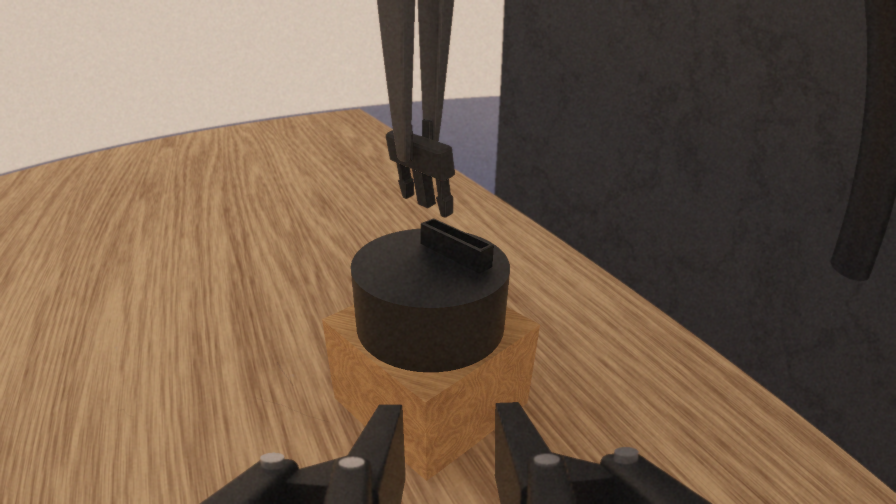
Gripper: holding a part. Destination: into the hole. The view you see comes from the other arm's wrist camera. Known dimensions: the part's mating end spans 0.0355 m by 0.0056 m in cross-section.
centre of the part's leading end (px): (426, 204)
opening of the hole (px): (455, 233)
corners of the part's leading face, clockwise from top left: (402, 197), (410, 192), (453, 212), (445, 218)
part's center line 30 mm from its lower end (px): (418, 148)
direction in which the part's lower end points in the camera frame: [0.11, 0.80, 0.59]
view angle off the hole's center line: 64°
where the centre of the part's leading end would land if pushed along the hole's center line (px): (426, 216)
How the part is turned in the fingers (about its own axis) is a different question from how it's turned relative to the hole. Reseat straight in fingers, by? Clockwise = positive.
-3°
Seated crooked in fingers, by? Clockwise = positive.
+3°
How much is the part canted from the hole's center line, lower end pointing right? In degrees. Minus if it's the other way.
+8
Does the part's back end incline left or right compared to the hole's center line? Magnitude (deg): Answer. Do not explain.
left, 8°
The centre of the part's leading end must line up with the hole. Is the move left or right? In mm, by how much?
right, 13.6 mm
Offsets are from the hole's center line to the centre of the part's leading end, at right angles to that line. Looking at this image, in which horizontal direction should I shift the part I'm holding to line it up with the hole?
To the right.
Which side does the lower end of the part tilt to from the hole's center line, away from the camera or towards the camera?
away
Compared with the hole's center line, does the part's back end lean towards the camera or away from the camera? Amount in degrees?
towards, 8°
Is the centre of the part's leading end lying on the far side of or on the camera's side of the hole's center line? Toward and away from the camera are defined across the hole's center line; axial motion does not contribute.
far side
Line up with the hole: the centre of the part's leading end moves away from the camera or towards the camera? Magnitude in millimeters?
towards, 17.7 mm
